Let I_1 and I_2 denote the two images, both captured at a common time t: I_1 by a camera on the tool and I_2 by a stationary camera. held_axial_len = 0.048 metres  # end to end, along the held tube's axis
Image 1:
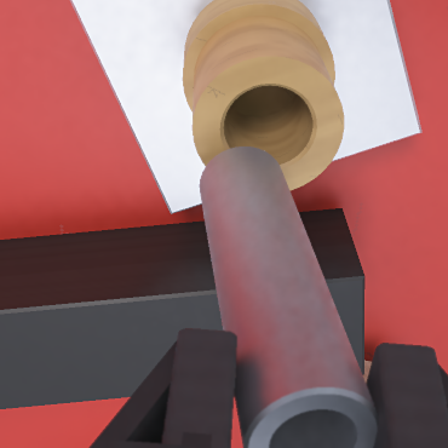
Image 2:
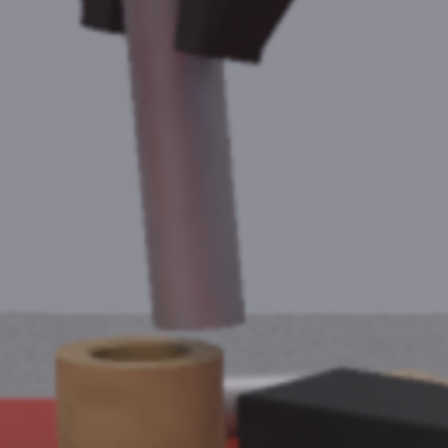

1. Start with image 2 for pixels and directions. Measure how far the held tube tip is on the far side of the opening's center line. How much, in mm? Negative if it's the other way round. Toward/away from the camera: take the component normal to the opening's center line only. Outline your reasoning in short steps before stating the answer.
Image 2: tip at (199,324), opening at (139,351)
Image 1: tip at (241,184), opening at (268,128)
Let g be the gap along the axis, d the offset away from image 2's camera, and s the offset to the right in image 2
s ≈ 8.4 mm
In image 2 it looks 3.9 mm out along the axis: 0.98 g + 0.2 d = 3.9
In image 1 it looks 7.5 mm out along the axis: 0.44 g + 0.74 d + 0.51 s = 7.5
Solving: g = 3.5 mm, d = 2.3 mm
=> 2.3
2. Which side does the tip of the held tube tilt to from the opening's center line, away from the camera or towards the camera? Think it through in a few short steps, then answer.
If it were straight, the held tube would be seen about 79° from end-on
It's seen about 83° from end-on
Its rear end leans 83 - 79 = 4° away from the camera, so its tip points towards the camera
=> towards
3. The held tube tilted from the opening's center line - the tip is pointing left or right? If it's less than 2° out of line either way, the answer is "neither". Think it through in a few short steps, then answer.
Tip at (199,324)
30 mm back along its center line: (180,114)
If it were straight, that would be at (194,115)
The difference has a component of 13.7 px left
At about 7.3 px/mm, that's 13.7 / 7.3 = 1.9 mm
Its rear end leans asin(1.9 / 30) = 4° that way, so its tip points right
=> right
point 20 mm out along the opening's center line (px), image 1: (281,196)
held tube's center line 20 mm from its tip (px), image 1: (263,262)
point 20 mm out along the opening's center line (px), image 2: (135,212)
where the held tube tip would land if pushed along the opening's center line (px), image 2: (200,348)
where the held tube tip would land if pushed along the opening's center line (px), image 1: (240,173)
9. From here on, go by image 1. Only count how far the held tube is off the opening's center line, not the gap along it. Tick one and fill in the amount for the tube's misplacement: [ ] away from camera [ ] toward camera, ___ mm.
Away from camera, 7.0 mm
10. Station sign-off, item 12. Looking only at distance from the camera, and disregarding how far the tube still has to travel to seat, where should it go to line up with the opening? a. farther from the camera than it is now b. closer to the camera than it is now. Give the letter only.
b
